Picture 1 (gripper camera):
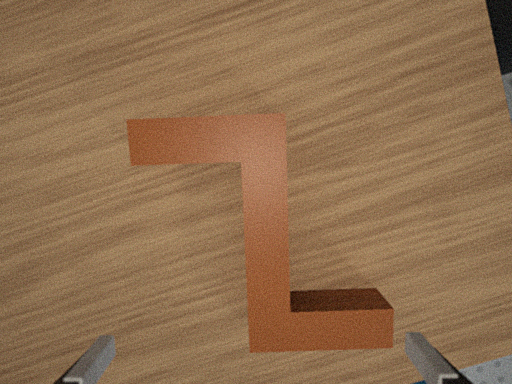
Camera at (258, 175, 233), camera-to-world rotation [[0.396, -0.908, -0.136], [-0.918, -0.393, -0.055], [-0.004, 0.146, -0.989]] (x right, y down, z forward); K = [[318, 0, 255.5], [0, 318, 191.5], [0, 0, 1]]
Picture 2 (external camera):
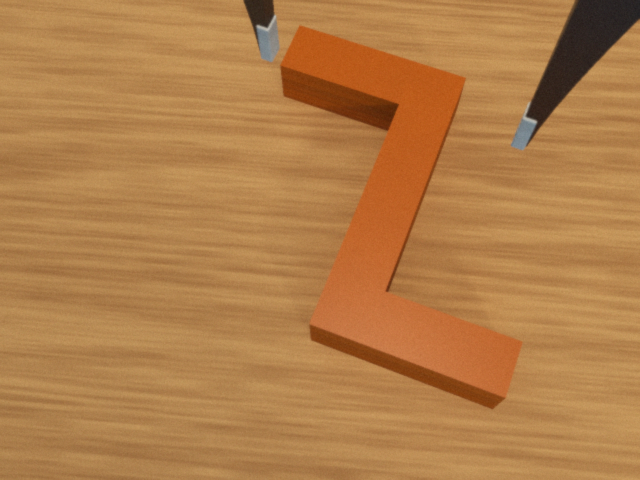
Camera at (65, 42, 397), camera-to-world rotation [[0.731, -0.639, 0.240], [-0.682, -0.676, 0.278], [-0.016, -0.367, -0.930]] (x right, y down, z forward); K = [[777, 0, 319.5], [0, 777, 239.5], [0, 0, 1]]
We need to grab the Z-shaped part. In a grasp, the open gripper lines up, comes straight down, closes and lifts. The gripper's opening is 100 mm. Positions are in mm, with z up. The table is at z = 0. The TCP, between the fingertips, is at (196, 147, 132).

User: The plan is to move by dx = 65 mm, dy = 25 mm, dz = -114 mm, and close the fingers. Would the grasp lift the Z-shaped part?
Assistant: No

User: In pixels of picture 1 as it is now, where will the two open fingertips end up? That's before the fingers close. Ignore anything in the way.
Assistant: (187, 143) and (336, 141)

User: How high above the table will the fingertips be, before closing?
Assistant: 17 mm

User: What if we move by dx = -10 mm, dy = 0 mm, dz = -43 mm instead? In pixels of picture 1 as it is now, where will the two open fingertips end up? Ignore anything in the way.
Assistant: (148, 305) and (354, 303)

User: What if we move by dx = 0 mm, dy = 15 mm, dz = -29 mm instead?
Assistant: (112, 290) and (342, 288)

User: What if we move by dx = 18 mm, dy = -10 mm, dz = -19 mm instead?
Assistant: (176, 286) and (426, 283)

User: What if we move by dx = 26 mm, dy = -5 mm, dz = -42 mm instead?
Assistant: (182, 246) and (397, 244)

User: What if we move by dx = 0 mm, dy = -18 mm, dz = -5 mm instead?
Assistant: (168, 353) and (442, 350)

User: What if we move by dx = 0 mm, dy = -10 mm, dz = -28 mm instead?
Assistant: (165, 312) and (395, 310)
